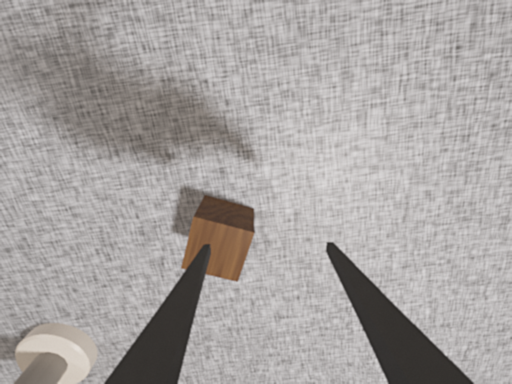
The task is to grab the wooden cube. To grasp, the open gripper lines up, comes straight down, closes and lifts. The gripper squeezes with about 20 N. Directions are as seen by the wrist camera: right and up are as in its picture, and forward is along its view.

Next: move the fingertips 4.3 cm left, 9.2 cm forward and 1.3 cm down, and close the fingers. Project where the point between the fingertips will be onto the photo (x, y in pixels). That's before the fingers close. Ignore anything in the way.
[219, 239]

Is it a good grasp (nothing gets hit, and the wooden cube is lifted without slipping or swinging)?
Yes.
